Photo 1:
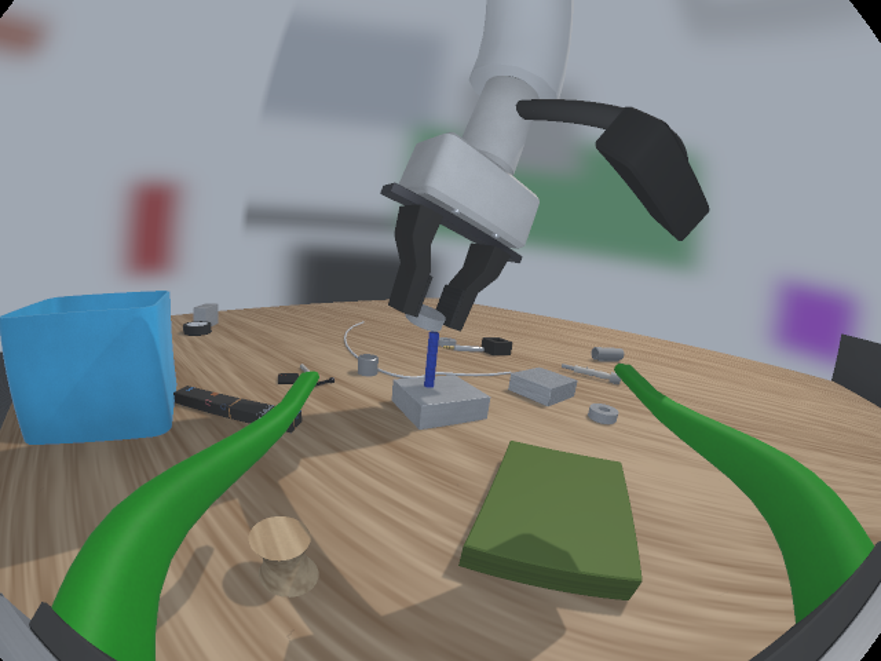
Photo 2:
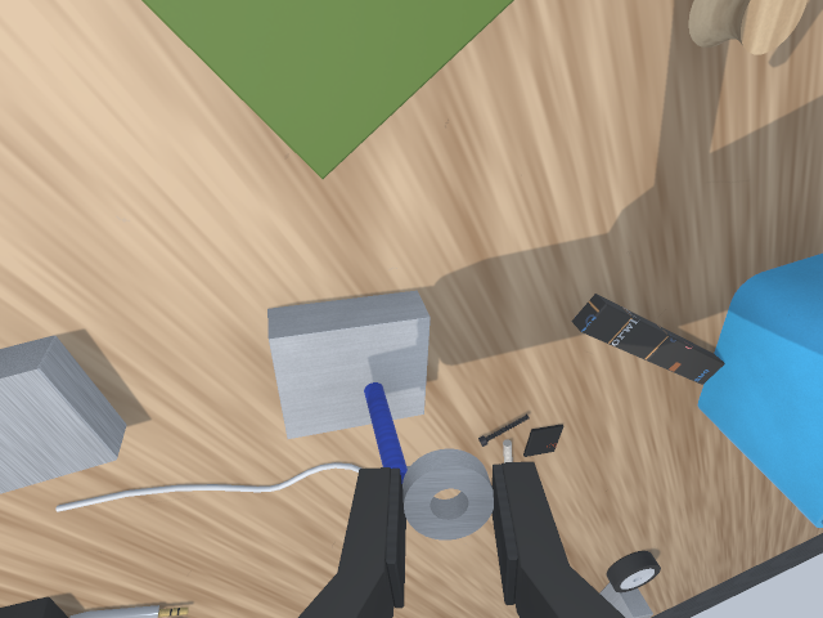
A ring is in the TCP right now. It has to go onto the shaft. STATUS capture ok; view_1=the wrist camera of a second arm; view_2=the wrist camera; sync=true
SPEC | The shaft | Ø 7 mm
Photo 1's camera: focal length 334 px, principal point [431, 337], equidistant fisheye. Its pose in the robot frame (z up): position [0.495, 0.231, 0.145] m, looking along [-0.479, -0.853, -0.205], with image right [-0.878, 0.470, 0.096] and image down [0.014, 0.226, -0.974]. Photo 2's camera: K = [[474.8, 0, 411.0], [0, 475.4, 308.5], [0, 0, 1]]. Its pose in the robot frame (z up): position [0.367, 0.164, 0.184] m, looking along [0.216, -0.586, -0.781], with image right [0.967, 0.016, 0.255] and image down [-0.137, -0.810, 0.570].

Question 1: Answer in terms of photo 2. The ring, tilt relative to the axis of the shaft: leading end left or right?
Right

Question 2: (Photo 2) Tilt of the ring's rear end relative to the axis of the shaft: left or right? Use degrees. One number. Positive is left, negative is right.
7

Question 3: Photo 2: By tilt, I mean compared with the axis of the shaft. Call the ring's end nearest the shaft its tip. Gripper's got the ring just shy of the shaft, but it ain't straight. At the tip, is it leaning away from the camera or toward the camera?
Away

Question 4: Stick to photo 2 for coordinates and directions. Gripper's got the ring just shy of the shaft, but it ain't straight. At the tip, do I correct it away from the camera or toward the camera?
Toward

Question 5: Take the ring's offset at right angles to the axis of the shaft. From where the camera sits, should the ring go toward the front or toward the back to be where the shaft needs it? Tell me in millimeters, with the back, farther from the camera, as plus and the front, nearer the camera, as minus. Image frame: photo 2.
+2.5 mm
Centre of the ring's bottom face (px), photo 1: [423, 322]
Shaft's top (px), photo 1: [434, 332]
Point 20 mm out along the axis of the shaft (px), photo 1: [437, 302]
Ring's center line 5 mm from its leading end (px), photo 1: [426, 315]
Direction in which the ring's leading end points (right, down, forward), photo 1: [-0.38, 0.86, 0.34]
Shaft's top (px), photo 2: [398, 480]
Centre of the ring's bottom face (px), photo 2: [445, 484]
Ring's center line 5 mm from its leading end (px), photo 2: [448, 497]
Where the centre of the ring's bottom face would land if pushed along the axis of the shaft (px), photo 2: [437, 461]
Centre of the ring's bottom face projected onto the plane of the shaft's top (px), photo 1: [422, 334]

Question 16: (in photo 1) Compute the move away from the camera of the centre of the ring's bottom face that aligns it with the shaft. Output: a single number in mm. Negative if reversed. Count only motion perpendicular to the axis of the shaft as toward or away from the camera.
10.0
